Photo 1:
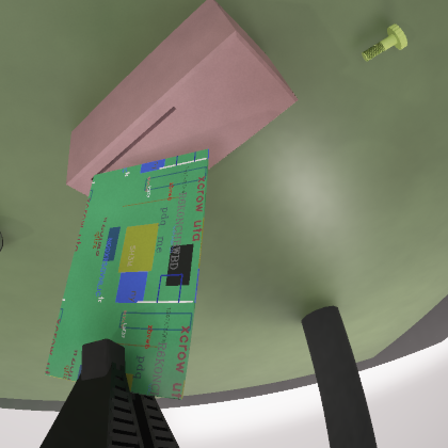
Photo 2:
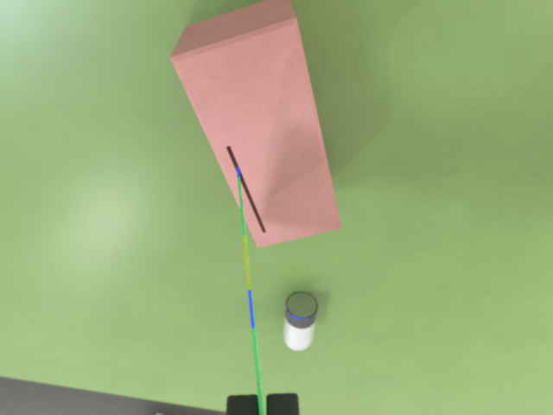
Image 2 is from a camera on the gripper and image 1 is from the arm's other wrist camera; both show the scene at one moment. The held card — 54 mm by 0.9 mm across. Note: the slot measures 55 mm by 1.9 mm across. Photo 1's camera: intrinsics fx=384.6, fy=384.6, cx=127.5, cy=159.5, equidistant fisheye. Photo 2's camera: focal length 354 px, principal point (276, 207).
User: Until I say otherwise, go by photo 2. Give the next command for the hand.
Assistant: Tilt the held card's rear end 6 deg to the left and 18 deg nearer to the camera, pivoting on its leading end. Roll it 15 deg anticlockwise, as seen from its rear end. Move the held card 2.7 mm to the right and 7.9 mm further from the camera. Then push it straight in.
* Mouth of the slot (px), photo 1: (130, 146)
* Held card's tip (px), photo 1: (146, 163)
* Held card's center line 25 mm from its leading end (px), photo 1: (136, 219)
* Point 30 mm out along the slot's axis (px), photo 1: (134, 196)
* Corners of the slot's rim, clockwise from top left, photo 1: (91, 178), (172, 107), (175, 109), (94, 180)
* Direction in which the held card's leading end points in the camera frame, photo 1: [0.17, -0.81, 0.56]
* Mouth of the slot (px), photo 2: (248, 193)
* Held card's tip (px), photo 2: (242, 205)
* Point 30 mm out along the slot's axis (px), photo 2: (248, 239)
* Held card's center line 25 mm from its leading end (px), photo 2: (247, 260)
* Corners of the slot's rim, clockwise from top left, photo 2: (226, 147), (230, 146), (266, 231), (262, 232)
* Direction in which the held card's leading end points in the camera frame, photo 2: [-0.13, -0.85, 0.51]
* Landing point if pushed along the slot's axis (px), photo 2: (242, 180)
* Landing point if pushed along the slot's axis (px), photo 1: (143, 135)
